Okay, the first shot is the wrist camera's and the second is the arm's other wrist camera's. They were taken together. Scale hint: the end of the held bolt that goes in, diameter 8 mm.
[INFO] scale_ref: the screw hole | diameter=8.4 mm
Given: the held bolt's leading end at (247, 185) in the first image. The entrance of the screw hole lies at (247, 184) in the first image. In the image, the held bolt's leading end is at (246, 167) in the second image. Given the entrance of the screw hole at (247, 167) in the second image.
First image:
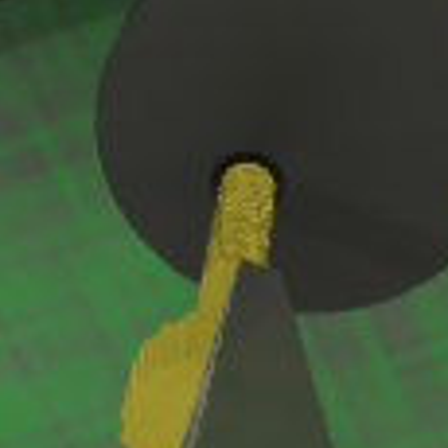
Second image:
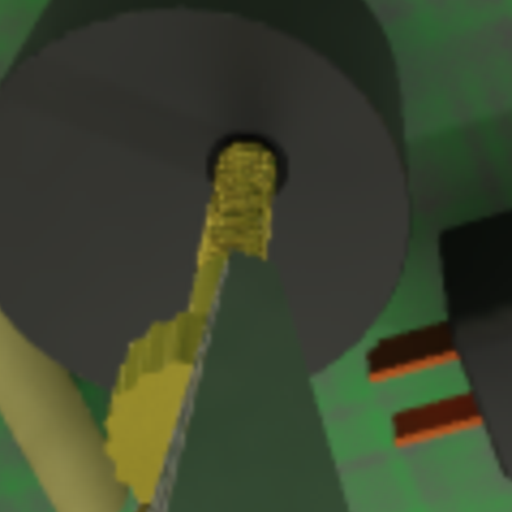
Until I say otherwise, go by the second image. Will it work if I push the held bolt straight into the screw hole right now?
Yes. It's lined up and straight, so push it straight in.
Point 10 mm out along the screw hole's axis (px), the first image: (241, 219)
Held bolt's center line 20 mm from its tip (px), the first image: (236, 259)
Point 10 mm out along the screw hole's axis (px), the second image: (241, 206)
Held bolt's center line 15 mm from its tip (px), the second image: (237, 228)
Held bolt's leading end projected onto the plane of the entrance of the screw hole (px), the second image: (246, 167)
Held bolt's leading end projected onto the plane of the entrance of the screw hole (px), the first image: (248, 184)
